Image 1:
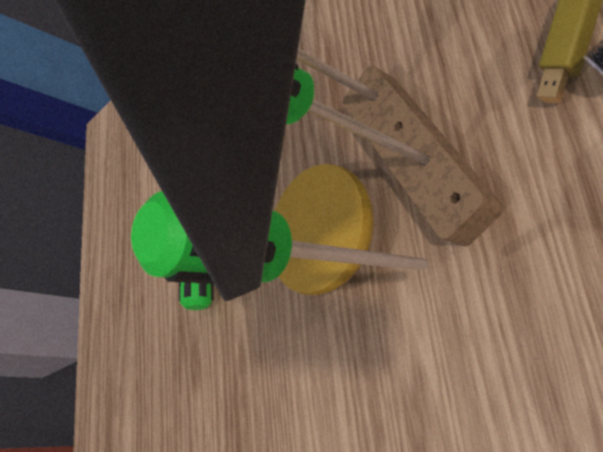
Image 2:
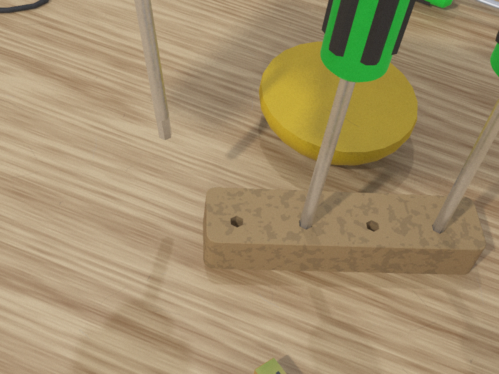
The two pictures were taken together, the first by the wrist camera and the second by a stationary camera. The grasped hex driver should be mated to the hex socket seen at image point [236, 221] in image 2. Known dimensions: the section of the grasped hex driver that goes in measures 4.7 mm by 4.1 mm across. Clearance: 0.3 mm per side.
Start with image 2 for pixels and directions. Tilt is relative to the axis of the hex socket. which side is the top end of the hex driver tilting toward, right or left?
left

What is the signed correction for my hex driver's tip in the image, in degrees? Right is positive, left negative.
-8.3°

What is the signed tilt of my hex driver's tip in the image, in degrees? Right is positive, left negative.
8.3°

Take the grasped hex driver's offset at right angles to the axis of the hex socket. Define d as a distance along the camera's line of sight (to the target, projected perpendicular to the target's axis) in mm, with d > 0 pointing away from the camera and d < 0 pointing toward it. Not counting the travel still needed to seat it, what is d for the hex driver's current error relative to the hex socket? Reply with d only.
15.7

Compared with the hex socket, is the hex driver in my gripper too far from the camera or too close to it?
It's too far from the camera.

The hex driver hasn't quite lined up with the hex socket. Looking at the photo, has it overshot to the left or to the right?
It has overshot to the left.
